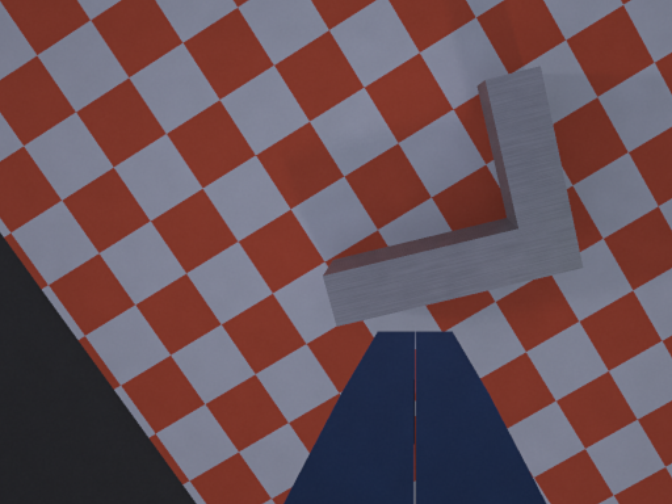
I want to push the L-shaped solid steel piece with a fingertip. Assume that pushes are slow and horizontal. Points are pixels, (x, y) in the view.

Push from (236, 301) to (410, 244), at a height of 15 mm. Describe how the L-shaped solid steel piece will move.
It slides along with almost no turn.
